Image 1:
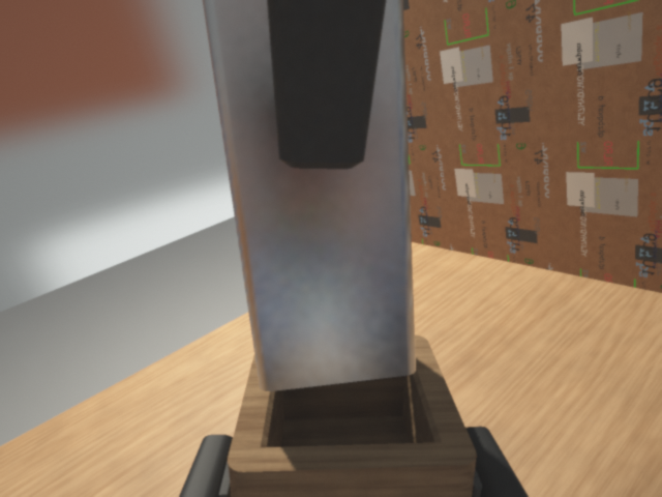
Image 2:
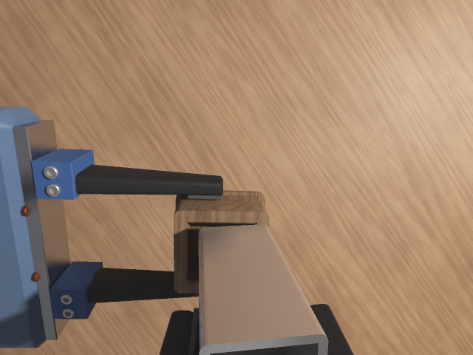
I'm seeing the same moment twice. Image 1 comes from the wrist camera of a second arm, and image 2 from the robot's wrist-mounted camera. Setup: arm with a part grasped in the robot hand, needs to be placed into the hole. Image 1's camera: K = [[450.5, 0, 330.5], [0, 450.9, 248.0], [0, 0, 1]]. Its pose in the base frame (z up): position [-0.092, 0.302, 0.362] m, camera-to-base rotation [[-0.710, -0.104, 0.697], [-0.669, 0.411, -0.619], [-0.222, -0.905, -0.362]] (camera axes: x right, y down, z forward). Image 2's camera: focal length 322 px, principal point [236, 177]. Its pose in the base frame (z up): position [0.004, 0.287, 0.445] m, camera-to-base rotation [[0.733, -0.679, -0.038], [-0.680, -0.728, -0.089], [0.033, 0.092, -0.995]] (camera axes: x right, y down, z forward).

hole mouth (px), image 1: [346, 388]
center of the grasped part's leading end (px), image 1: [332, 344]
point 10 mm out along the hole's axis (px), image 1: [346, 347]
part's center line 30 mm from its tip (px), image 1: [320, 209]
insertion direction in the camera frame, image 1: [0.02, 0.95, 0.33]
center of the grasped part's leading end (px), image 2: [233, 257]
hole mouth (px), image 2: [220, 254]
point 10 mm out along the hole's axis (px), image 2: [221, 266]
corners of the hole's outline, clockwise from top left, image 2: [187, 223], [255, 224], [251, 282], [187, 282]
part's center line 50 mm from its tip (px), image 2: [252, 339]
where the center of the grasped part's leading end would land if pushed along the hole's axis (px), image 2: [232, 249]
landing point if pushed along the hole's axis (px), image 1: [333, 373]
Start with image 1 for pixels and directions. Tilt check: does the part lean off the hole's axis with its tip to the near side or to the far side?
near side
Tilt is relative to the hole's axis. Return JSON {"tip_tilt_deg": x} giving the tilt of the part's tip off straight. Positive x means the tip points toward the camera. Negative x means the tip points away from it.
{"tip_tilt_deg": 3}
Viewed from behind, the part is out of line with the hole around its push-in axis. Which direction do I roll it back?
Clockwise
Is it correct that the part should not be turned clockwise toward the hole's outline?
No
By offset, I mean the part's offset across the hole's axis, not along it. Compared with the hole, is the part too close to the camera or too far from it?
Too far
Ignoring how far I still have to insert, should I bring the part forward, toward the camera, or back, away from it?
I should bring it forward.
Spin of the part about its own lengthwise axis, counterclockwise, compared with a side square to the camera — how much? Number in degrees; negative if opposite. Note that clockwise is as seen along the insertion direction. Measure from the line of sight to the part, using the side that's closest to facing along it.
+2
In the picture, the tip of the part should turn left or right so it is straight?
left
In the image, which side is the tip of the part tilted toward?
Right
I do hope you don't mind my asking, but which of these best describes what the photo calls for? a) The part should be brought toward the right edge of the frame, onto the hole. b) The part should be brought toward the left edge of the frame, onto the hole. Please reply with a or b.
a
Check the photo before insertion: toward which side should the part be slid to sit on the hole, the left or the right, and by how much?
The right, 2.8 mm
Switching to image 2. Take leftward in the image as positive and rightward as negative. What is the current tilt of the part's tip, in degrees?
3°
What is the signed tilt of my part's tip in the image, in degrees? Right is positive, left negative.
-3°
